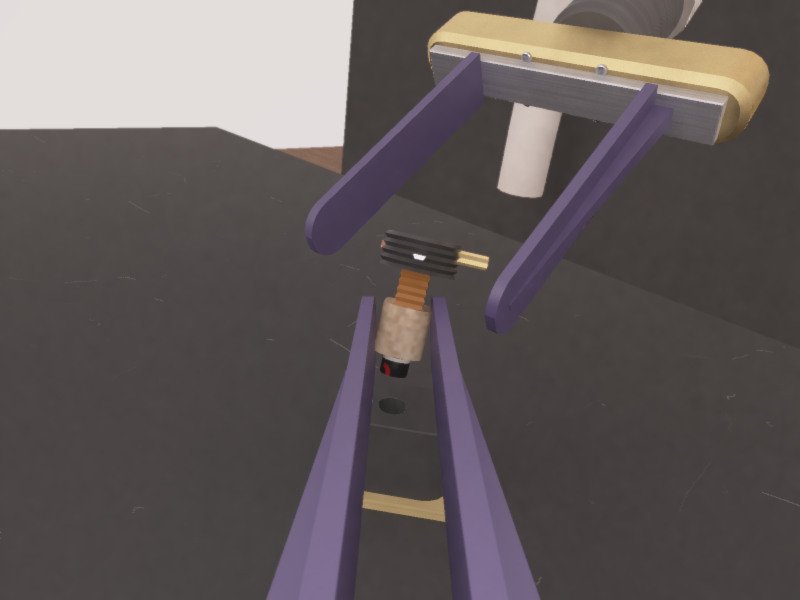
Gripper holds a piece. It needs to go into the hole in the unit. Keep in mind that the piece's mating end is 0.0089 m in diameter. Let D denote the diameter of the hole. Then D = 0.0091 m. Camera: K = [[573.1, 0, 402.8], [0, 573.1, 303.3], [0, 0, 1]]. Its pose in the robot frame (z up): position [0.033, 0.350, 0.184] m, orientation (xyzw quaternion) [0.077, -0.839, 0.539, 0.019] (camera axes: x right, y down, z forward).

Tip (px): (393, 373)
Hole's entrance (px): (392, 405)
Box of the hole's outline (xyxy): [378, 397, 406, 413]
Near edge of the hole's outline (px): (391, 413)
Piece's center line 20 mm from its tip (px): (407, 312)
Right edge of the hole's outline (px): (406, 407)
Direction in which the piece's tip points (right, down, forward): [-0.22, 0.97, 0.11]
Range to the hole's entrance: 19.0 cm
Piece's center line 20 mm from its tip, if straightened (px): (400, 317)
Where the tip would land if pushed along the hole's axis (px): (388, 406)
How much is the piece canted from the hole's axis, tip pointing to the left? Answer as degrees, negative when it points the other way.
6
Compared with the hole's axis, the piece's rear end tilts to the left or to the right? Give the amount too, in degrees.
Right, 6°
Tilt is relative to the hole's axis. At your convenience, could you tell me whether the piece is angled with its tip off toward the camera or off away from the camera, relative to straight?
Toward
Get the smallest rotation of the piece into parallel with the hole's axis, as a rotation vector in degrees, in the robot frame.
[-19, 5, 0]
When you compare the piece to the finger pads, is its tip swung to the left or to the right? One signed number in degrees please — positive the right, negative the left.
-13
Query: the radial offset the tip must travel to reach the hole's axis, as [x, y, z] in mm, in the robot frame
[-1.1, -0.7, 0.0]
